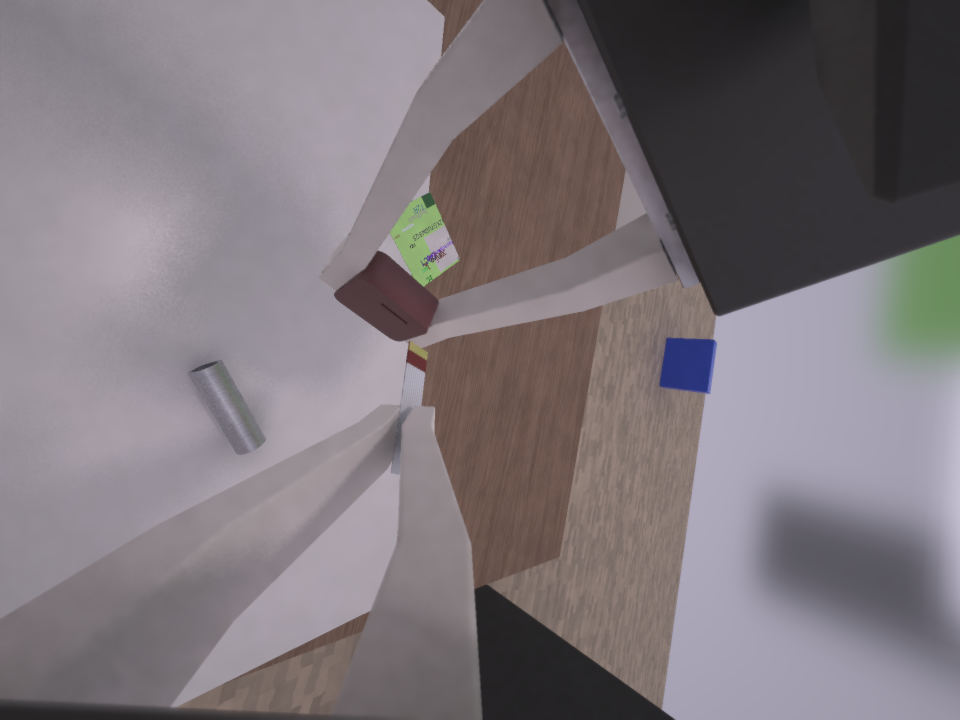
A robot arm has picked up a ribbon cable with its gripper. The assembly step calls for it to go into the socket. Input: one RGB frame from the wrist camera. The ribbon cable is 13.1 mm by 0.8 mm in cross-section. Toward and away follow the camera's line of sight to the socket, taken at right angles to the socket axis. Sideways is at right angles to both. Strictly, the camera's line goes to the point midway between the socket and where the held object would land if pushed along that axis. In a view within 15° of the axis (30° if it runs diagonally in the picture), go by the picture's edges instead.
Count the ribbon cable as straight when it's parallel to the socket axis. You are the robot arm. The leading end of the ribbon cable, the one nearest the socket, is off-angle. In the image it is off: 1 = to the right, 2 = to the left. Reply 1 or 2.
2
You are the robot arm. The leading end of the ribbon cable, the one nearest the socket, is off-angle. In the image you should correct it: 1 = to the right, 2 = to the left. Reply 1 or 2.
1
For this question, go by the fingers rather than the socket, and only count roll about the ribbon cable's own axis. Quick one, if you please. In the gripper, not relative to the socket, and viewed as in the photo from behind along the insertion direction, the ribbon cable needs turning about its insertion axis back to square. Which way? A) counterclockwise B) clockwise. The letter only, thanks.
B
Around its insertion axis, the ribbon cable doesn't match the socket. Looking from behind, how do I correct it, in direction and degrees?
Counter-clockwise by 15°
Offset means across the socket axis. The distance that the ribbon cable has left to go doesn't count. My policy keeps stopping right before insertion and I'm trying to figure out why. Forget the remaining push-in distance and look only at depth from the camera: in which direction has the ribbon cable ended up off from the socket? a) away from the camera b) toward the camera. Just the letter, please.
a
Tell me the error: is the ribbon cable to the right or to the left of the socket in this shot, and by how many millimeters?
To the right, 15.2 millimeters
